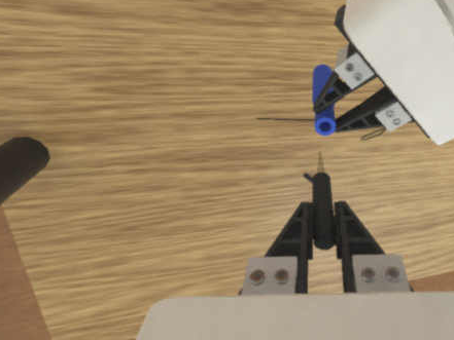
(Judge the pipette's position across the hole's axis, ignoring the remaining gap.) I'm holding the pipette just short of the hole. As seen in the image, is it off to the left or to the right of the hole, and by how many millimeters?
To the left, 4.0 mm
